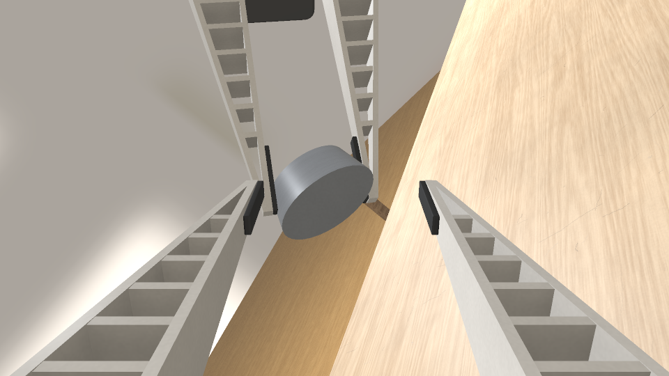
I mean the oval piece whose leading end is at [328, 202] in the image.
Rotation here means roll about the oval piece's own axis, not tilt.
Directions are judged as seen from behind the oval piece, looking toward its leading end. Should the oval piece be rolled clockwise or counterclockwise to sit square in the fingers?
counterclockwise
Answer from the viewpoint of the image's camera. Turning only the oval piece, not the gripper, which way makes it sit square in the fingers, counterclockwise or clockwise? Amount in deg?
30.1 deg clockwise
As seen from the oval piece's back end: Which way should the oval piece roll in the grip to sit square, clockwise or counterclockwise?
counterclockwise
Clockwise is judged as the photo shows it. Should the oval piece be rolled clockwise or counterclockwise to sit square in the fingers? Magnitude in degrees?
30.1 deg clockwise
